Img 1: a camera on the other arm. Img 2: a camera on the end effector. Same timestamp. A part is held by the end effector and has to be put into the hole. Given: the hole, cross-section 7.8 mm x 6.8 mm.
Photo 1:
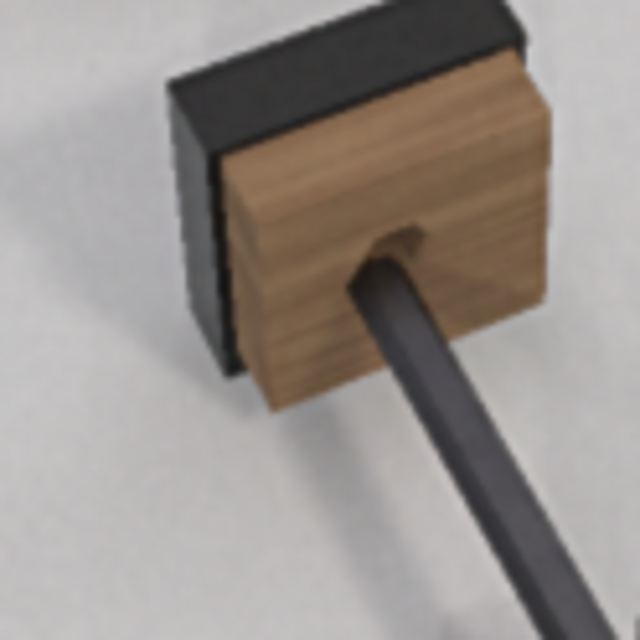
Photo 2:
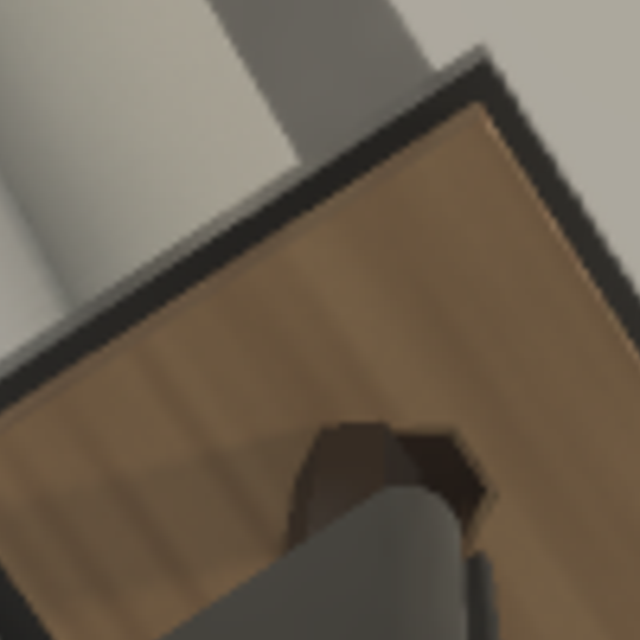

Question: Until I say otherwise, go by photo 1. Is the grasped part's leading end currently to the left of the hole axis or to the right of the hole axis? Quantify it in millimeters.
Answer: left, 3.4 mm
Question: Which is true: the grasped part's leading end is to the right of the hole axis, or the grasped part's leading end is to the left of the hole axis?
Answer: left
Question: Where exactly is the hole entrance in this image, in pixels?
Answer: (396, 251)
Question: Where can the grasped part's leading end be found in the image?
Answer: (372, 273)
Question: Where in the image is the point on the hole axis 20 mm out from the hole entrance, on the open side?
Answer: (478, 393)
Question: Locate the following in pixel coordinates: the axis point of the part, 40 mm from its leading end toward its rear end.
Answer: (540, 569)
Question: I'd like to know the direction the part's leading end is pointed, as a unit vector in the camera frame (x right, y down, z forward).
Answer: [-0.45, -0.68, 0.58]
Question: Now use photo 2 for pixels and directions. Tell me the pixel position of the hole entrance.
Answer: (417, 497)
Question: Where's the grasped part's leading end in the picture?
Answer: (357, 475)
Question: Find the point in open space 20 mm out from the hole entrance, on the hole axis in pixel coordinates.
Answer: (419, 587)
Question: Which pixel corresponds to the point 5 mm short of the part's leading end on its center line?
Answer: (356, 495)
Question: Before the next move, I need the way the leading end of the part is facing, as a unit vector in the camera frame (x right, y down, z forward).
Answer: [0.01, -0.28, 0.96]
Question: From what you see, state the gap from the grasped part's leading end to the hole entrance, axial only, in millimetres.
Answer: 0.1 mm
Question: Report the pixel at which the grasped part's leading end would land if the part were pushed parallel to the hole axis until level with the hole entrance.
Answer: (357, 474)
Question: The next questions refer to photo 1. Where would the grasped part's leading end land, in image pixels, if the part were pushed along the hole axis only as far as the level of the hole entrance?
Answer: (372, 272)
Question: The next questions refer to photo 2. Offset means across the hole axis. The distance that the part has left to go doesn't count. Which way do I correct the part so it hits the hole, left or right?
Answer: right
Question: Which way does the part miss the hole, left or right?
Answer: left
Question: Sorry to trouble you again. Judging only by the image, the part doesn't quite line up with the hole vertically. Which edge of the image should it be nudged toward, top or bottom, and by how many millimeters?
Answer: Bottom, 1.3 mm
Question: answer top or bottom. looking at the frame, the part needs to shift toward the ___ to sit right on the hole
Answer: bottom
